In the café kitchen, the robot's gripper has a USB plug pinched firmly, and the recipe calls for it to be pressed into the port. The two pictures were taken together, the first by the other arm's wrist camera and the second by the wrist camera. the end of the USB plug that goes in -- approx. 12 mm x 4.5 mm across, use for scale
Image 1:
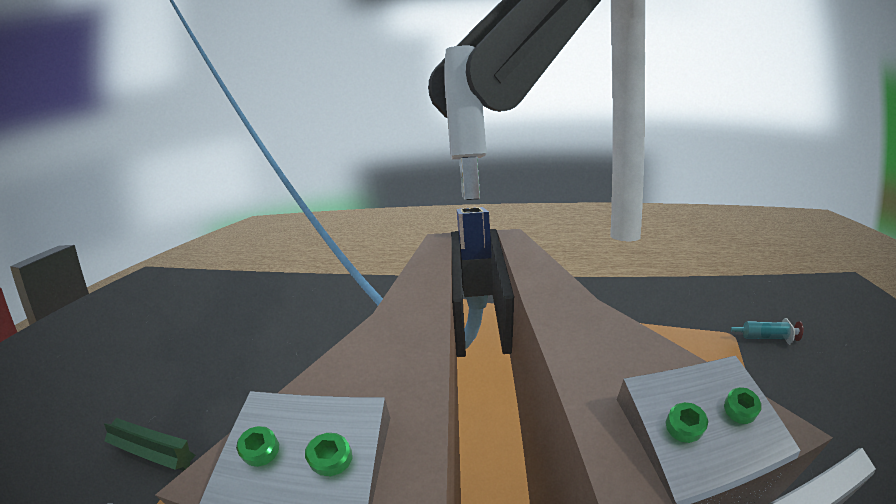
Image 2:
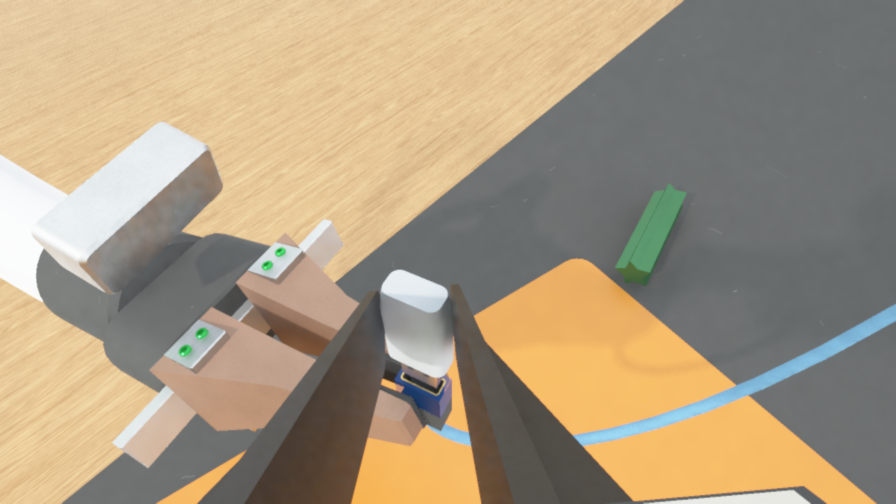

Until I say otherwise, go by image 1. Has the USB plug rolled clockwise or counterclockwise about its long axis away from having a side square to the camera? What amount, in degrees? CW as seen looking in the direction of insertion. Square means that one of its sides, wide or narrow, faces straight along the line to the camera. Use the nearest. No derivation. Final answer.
counterclockwise, 4°
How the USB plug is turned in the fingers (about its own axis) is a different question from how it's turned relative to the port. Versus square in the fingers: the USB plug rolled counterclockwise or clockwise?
clockwise
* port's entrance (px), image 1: (471, 210)
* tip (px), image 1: (470, 198)
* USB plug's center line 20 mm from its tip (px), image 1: (465, 130)
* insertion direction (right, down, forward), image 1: [0.07, 0.98, 0.20]
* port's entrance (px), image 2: (423, 379)
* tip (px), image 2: (422, 374)
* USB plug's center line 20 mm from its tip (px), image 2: (419, 340)
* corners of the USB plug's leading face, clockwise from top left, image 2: (409, 360), (443, 376), (436, 388), (402, 371)
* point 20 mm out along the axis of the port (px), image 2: (420, 347)
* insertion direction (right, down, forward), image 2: [0.01, 0.64, 0.77]
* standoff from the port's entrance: 3.5 mm
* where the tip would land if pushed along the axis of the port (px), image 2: (423, 379)
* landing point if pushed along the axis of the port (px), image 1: (471, 210)
